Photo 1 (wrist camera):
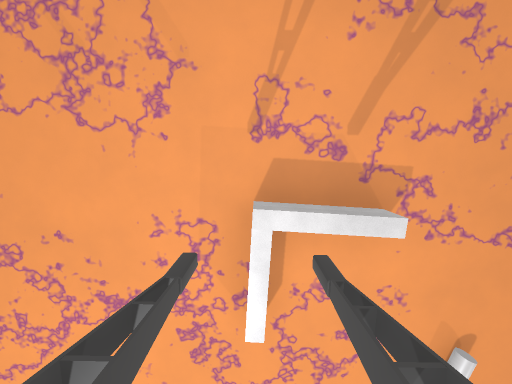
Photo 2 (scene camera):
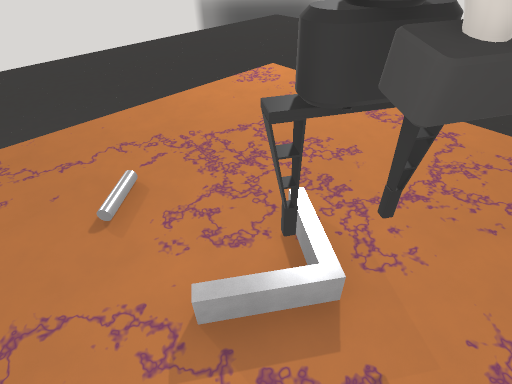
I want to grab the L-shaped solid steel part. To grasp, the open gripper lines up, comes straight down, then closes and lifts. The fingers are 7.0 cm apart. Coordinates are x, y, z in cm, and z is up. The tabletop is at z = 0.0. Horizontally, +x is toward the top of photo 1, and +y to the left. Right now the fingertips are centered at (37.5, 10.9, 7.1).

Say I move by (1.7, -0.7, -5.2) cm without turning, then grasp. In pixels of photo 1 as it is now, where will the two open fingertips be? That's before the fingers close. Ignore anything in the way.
(222, 212) and (304, 214)

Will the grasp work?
No
